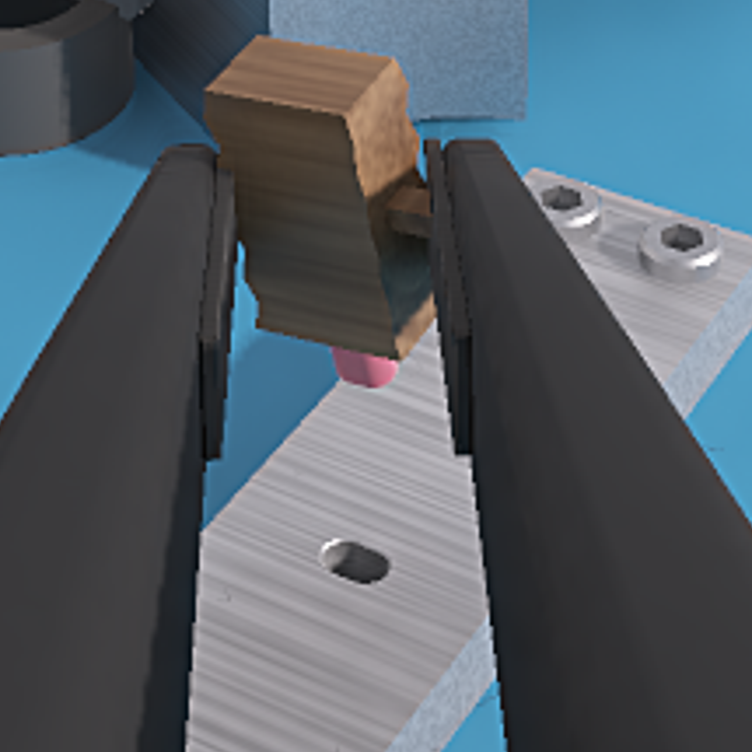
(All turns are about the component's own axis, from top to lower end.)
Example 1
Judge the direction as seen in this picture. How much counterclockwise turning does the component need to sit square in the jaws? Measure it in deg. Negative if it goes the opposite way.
31
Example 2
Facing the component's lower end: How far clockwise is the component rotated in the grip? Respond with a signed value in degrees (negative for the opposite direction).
-31
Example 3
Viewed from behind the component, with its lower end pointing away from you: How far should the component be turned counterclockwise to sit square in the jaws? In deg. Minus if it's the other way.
31
